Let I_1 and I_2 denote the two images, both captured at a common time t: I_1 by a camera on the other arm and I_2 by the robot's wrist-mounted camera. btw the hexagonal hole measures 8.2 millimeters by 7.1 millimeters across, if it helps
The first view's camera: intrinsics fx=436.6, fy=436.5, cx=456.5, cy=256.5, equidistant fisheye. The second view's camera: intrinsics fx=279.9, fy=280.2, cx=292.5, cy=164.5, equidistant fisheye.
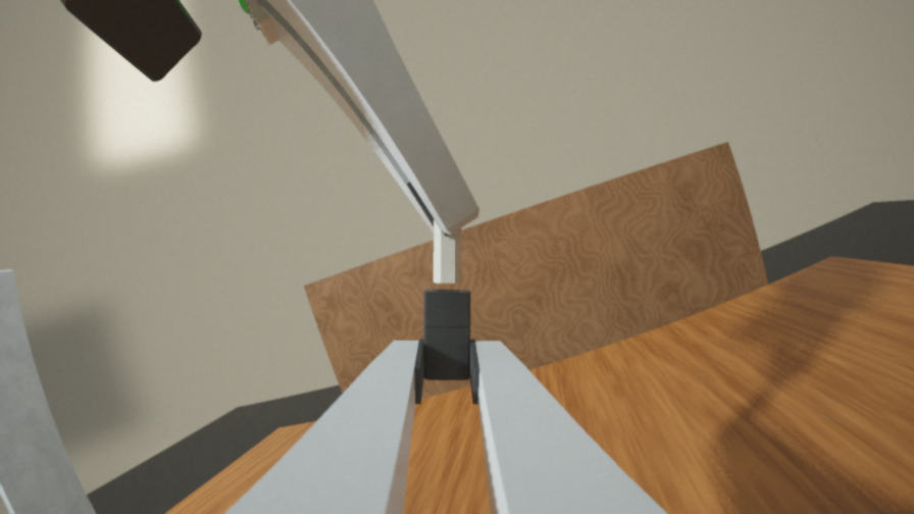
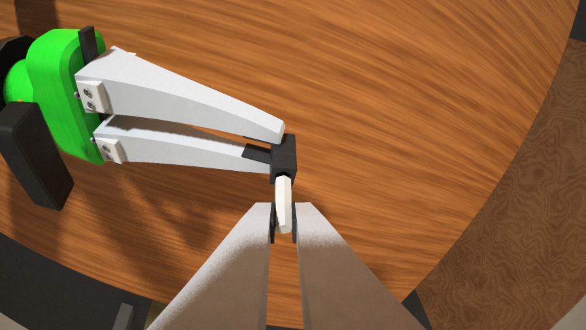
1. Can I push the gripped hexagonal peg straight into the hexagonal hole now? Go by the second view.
Yes. It's lined up and straight, so guide it straight in.
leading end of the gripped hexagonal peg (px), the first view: (447, 282)
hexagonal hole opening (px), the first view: (447, 290)
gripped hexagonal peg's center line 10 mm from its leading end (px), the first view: (447, 246)
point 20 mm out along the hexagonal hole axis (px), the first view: (448, 218)
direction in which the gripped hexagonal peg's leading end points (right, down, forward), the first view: [-0.01, 1.00, -0.01]
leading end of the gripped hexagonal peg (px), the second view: (282, 180)
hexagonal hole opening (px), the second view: (282, 177)
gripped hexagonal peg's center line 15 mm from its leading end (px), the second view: (283, 208)
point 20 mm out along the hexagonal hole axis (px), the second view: (283, 213)
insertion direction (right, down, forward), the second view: [-0.03, -0.74, 0.67]
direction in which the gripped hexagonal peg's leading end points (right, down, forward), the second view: [-0.03, -0.74, 0.67]
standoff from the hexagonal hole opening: 2.2 mm
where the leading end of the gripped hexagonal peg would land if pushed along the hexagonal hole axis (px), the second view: (282, 177)
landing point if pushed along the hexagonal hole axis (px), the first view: (447, 290)
